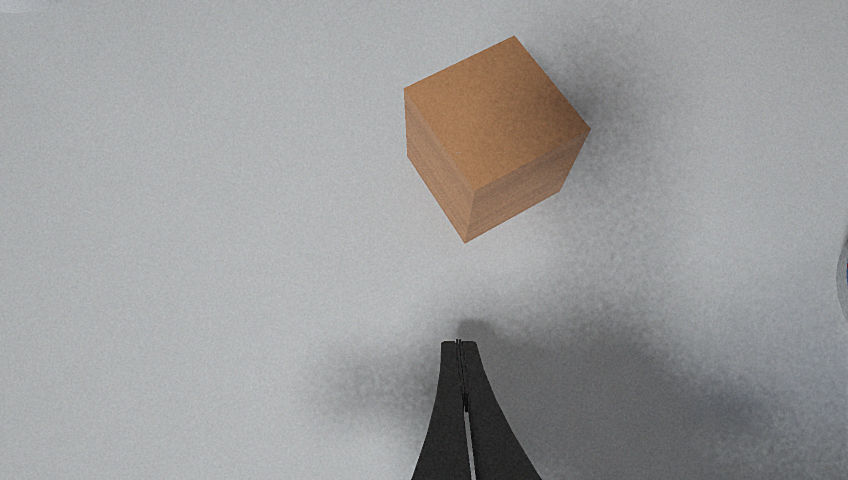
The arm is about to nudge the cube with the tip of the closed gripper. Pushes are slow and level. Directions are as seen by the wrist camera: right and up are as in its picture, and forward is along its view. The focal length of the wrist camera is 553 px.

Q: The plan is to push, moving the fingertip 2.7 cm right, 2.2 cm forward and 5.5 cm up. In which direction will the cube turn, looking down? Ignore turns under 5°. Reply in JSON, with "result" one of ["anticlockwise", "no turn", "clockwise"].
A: {"result": "anticlockwise"}
